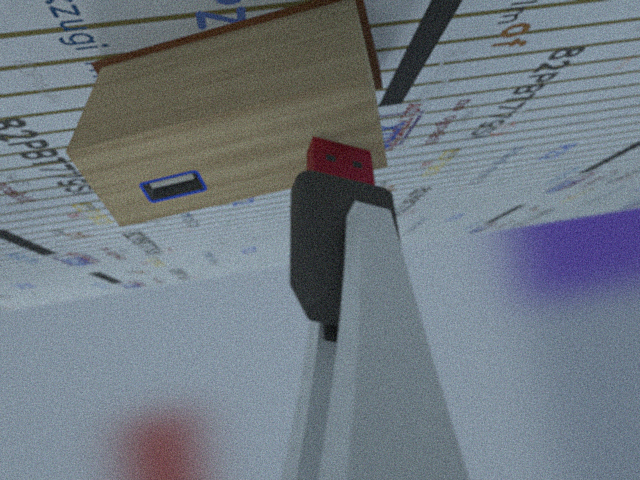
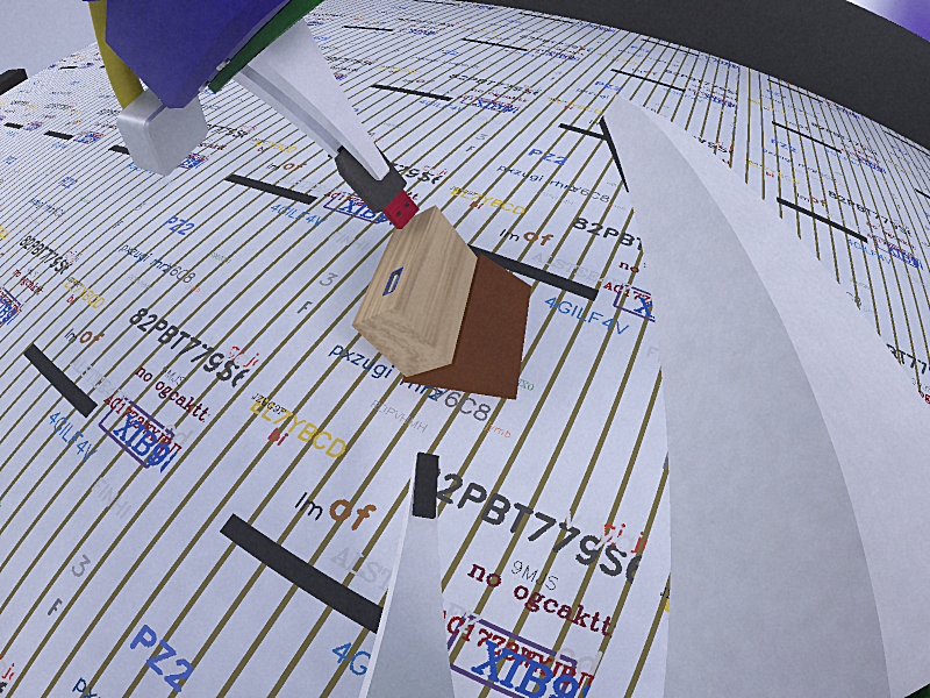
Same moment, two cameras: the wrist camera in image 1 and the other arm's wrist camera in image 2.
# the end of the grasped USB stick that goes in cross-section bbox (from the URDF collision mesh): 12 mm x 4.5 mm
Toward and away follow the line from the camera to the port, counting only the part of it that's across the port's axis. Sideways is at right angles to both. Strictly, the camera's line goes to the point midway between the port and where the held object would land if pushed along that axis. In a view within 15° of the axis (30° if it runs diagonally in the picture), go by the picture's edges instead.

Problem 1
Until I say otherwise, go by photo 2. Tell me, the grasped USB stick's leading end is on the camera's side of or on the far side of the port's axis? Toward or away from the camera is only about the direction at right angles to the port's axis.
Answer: far side
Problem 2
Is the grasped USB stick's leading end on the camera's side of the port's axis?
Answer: no
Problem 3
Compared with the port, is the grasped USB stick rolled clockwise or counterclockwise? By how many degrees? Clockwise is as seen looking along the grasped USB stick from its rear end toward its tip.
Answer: clockwise, 34°
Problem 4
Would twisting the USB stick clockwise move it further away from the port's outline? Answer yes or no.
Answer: Yes
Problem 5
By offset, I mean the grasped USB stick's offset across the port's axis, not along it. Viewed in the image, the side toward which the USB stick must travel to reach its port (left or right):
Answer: Left
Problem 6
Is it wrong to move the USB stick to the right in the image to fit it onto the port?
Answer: Yes
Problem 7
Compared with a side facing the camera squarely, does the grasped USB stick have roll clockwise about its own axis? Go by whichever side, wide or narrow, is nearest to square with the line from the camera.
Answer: no
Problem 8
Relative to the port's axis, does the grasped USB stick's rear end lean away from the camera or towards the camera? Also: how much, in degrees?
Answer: 0°
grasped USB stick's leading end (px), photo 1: (338, 151)
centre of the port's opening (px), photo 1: (173, 186)
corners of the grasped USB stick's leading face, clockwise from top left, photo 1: (312, 135), (371, 150), (362, 167), (305, 153)
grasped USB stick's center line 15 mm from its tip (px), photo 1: (342, 204)
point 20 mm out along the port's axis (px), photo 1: (158, 257)
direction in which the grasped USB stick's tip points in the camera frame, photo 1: [-0.03, -0.73, 0.68]
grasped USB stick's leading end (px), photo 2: (408, 219)
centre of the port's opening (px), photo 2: (393, 281)
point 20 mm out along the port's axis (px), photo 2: (357, 243)
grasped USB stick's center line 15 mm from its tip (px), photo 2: (386, 192)
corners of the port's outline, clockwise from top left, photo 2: (392, 272), (402, 268), (393, 290), (383, 294)
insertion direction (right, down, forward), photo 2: [0.55, 0.61, 0.57]
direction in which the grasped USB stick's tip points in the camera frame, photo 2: [0.55, 0.61, 0.57]
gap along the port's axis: 3 mm
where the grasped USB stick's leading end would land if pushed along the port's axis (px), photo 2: (413, 225)
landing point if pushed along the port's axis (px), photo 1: (337, 140)
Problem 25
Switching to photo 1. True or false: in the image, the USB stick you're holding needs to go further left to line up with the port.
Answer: True
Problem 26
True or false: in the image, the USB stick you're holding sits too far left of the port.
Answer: False
